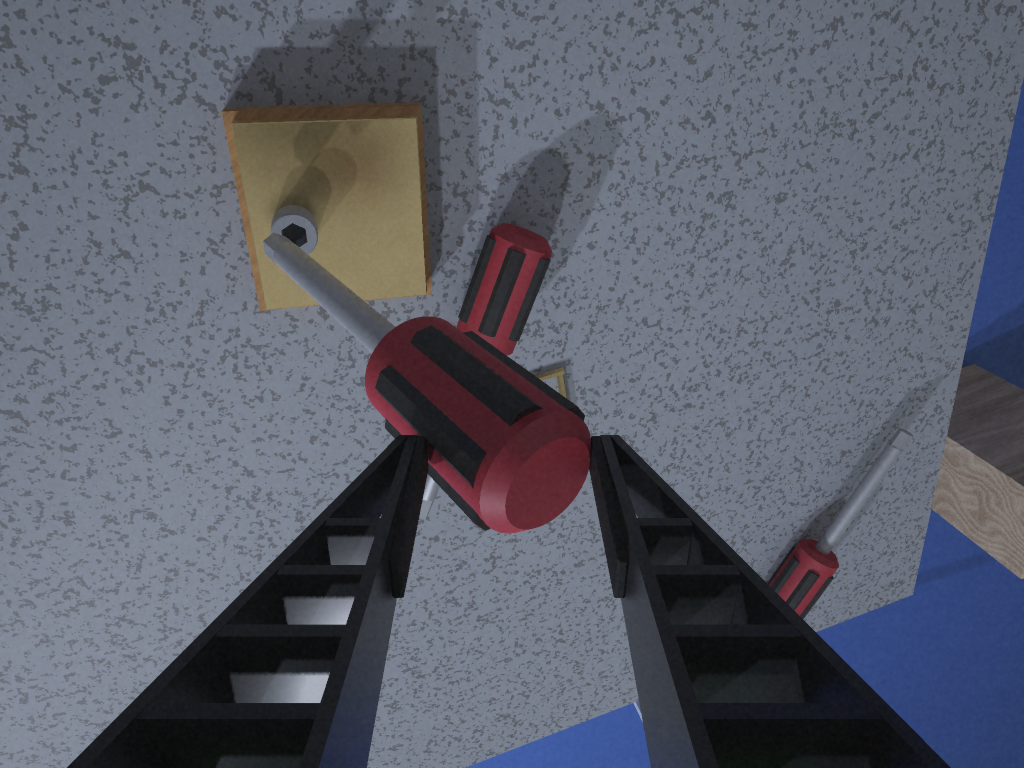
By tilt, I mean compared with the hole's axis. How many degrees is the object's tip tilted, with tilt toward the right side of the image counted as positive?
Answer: -21°
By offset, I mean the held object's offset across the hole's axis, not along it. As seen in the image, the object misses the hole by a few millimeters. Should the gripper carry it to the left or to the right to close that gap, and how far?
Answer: To the right, 5.5 mm
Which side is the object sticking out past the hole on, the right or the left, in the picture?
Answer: left
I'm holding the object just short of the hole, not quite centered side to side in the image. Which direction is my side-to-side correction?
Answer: Rightward.
